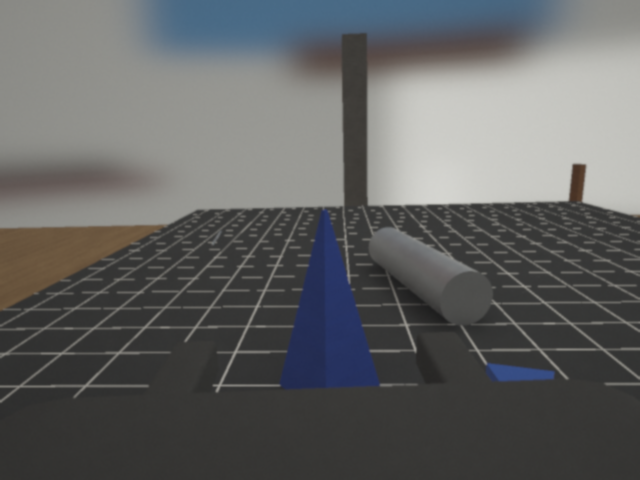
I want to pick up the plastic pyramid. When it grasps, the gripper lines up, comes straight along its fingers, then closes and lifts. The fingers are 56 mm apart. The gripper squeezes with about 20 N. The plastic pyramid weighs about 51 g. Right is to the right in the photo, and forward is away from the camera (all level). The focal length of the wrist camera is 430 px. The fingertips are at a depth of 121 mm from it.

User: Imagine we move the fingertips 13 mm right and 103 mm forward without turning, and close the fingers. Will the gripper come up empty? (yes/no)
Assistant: yes

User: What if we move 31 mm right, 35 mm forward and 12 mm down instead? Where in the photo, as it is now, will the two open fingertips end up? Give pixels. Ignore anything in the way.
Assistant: (326, 338) and (478, 333)

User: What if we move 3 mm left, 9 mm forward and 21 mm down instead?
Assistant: (219, 403) and (397, 396)

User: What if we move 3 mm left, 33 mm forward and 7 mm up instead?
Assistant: (228, 292) and (386, 287)

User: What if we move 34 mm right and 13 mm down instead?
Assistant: (339, 393) and (532, 386)
